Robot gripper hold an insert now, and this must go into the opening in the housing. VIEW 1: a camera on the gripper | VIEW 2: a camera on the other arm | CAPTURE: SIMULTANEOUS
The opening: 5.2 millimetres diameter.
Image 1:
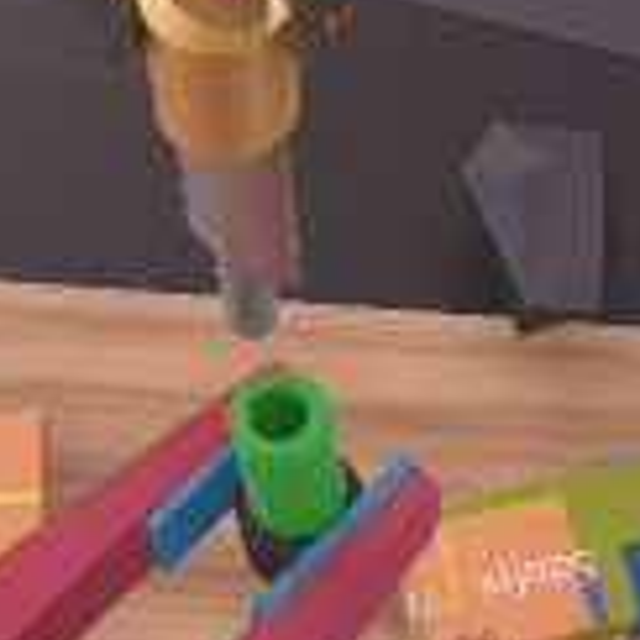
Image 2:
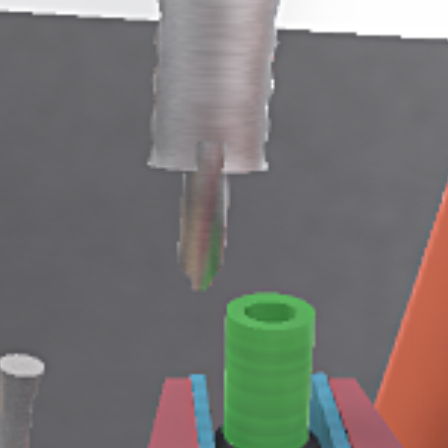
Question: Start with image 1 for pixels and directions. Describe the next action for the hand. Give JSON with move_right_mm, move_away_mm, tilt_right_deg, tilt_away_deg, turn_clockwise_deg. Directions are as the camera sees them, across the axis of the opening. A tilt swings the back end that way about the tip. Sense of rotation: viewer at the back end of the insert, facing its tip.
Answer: {"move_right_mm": 0.5, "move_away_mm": -8.2, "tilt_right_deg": -4, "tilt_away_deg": 1, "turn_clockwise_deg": 0}

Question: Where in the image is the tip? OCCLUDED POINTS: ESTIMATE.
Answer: (253, 331)

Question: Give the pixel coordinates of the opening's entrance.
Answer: (278, 413)

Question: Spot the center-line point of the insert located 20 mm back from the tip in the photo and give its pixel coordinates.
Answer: (238, 196)

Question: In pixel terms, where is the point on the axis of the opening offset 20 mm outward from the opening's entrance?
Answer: (247, 283)

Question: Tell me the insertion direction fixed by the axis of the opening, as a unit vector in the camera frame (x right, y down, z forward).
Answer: [0.07, 0.43, 0.90]

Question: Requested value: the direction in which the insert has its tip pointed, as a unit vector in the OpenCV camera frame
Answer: [0.00, 0.43, 0.90]

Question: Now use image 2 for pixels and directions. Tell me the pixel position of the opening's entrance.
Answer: (270, 311)

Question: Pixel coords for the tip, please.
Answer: (198, 287)

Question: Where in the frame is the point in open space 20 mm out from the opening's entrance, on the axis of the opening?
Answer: (278, 118)

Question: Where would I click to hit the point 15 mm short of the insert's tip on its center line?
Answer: (208, 146)

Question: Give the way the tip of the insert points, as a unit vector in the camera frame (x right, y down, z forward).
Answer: [-0.05, 0.95, 0.30]

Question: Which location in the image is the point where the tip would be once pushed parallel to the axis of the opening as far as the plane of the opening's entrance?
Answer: (198, 294)

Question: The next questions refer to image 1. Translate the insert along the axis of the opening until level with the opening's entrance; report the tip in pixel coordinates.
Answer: (254, 336)

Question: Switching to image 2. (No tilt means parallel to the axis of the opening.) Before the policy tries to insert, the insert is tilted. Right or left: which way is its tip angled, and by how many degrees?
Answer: Left, 3 degrees

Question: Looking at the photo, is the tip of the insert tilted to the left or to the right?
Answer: To the left.
